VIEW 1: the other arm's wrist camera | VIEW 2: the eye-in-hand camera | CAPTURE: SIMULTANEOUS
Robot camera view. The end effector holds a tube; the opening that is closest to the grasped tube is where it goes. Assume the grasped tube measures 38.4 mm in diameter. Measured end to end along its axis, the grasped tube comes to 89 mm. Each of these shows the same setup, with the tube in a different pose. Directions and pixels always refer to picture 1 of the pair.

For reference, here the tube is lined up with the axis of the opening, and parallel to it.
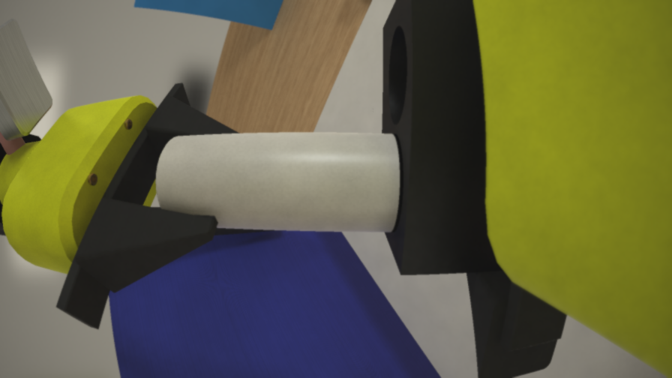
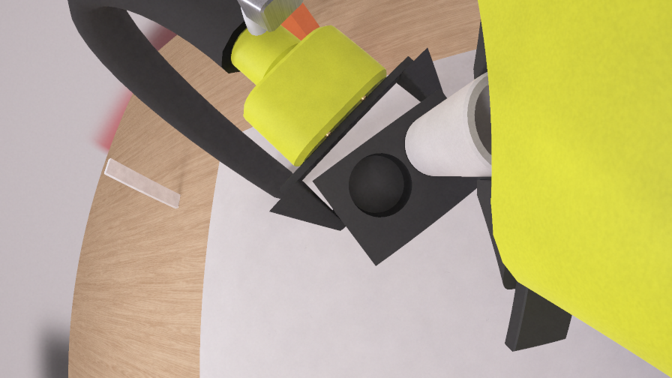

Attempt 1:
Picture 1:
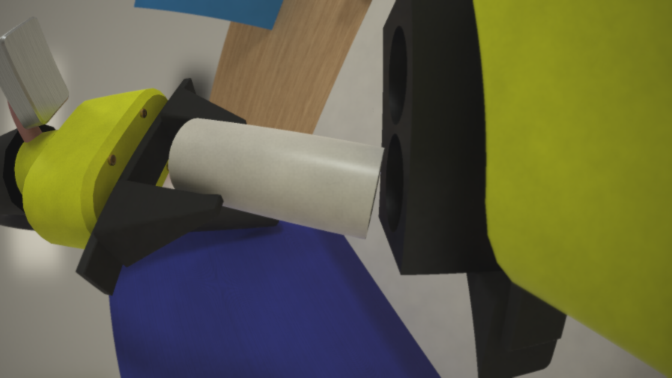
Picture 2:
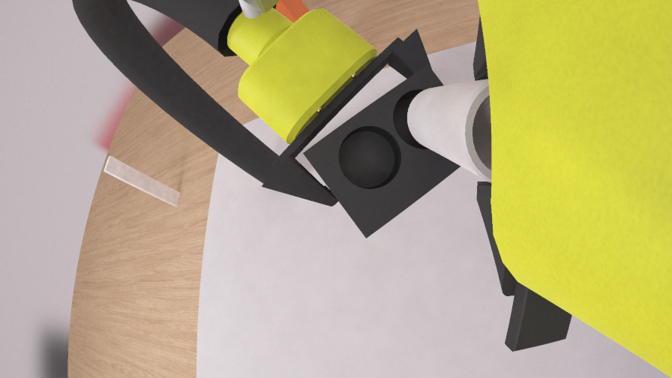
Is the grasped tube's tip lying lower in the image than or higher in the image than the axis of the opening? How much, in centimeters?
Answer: Lower, 0.4 cm
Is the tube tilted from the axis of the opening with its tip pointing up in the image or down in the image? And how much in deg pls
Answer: Down, 11°
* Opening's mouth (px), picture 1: (393, 183)
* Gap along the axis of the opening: 0.6 cm

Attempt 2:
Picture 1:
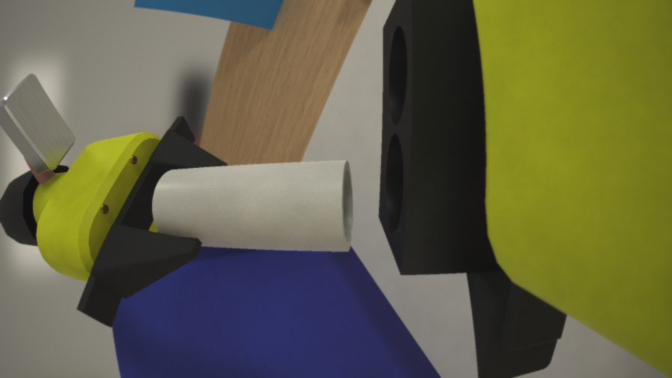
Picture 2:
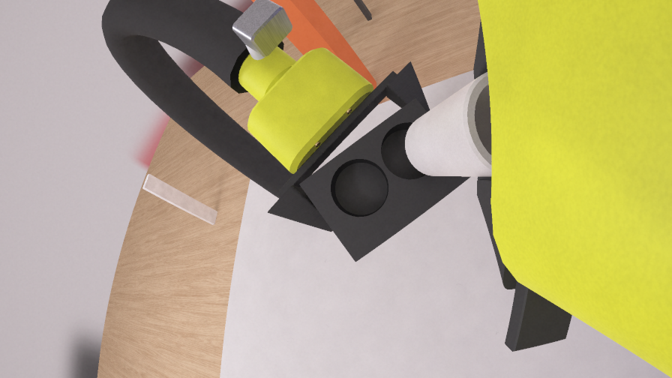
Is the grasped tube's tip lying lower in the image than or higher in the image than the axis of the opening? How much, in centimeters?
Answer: Lower, 1.0 cm
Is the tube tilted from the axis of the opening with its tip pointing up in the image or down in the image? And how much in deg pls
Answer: Up, 2°
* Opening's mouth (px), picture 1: (393, 183)
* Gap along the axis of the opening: 1.7 cm

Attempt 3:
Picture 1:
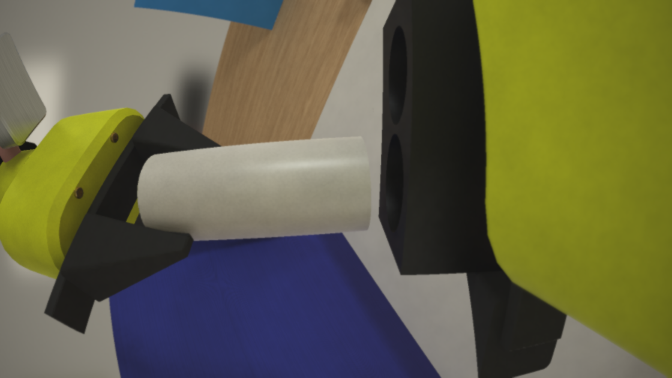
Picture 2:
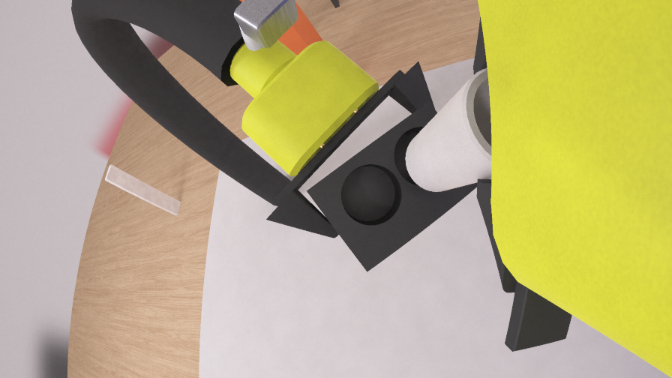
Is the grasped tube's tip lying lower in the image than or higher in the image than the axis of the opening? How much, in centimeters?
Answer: 0.0 cm
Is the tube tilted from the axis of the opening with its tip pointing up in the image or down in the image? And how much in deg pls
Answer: Up, 5°
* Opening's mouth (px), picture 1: (393, 183)
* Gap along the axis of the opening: 1.2 cm

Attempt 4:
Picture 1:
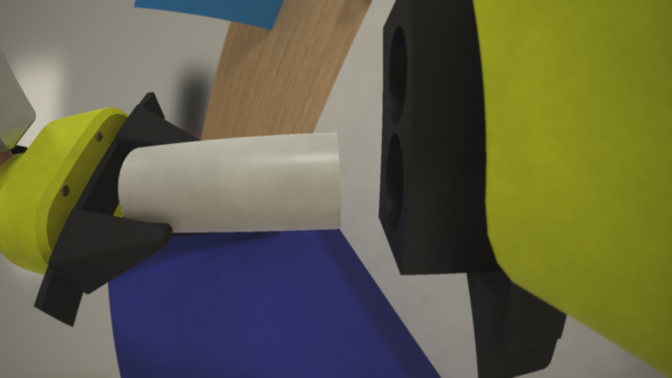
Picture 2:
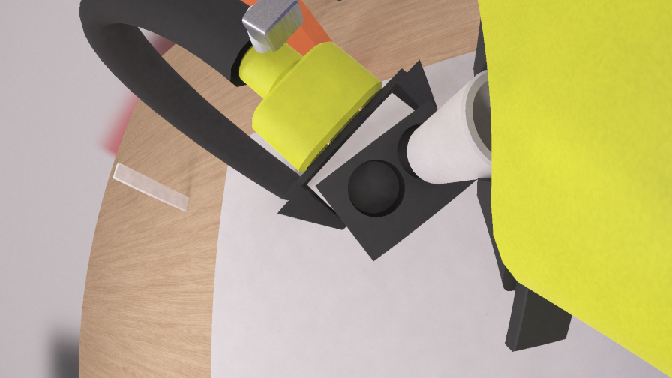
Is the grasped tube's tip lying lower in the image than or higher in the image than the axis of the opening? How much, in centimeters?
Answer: Higher, 0.1 cm
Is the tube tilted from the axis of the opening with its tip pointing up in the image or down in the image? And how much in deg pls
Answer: Up, 3°
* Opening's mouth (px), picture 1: (393, 183)
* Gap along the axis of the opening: 2.2 cm
